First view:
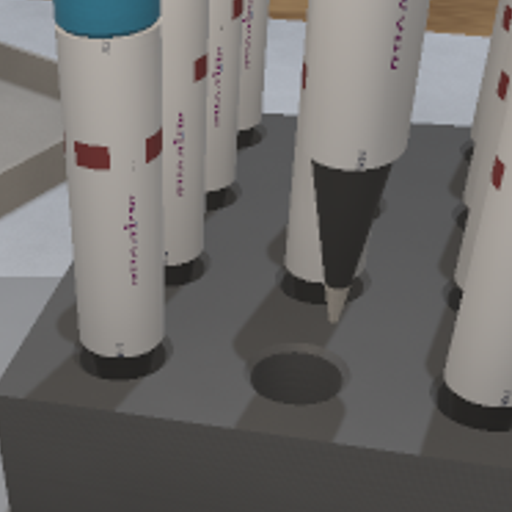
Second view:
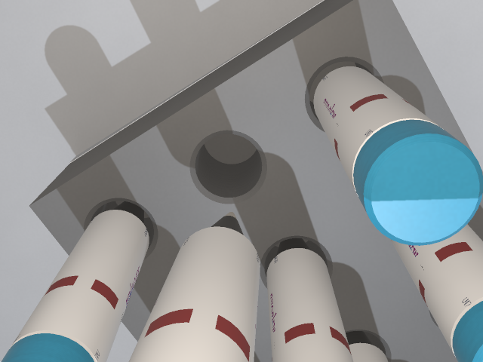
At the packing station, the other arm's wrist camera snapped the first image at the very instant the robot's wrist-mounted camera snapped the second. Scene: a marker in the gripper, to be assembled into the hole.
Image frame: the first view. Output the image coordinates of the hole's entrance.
[296, 372]
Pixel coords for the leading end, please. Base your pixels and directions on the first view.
[333, 320]
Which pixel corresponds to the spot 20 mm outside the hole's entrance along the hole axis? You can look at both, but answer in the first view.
[305, 288]
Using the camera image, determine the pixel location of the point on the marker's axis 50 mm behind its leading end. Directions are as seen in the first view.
[360, 85]
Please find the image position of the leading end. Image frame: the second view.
[231, 214]
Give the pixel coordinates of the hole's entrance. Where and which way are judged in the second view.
[228, 167]
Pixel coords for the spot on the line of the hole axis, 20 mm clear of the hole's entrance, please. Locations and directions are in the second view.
[226, 191]
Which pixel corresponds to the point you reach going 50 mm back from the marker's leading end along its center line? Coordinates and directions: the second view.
[213, 285]
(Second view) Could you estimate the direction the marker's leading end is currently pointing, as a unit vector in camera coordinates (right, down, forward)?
[0.06, -0.23, 0.97]
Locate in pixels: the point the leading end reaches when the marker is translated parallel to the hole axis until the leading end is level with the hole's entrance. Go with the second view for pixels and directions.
[231, 205]
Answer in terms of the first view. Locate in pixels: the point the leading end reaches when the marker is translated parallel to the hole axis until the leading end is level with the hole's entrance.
[329, 348]
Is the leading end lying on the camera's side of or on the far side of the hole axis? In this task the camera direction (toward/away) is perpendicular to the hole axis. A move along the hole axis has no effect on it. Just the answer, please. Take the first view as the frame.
far side
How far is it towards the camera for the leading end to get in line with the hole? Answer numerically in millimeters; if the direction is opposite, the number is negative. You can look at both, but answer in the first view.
10
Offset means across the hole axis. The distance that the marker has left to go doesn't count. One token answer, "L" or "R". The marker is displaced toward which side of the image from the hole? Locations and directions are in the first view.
R
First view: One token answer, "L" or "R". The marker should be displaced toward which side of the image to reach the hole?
L
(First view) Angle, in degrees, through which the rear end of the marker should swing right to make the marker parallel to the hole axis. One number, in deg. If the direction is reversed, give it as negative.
1
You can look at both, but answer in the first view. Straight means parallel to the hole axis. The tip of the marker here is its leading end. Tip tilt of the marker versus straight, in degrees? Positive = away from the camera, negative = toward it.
+6°
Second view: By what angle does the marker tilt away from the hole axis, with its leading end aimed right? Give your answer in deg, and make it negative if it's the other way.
3
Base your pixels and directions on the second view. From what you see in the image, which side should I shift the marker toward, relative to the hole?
The left
